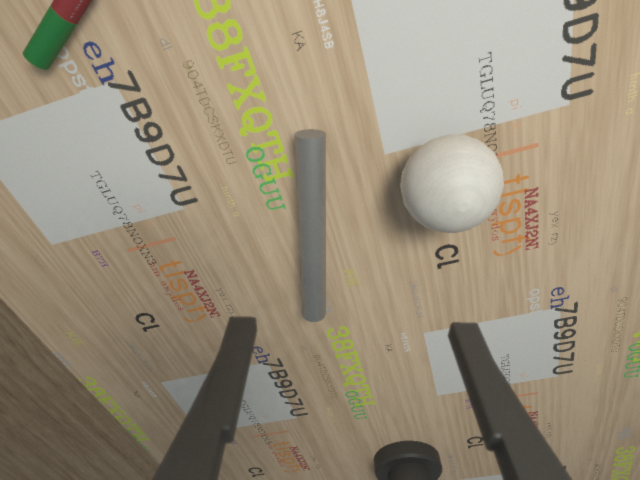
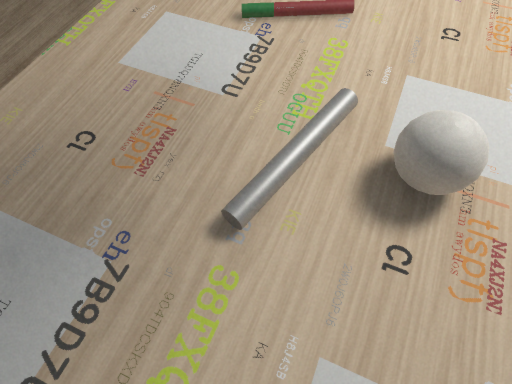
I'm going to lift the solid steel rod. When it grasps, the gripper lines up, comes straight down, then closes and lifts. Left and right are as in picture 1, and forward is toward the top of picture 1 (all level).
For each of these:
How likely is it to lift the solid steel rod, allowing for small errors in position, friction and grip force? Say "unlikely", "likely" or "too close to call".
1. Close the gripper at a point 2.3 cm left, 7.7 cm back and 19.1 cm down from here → likely
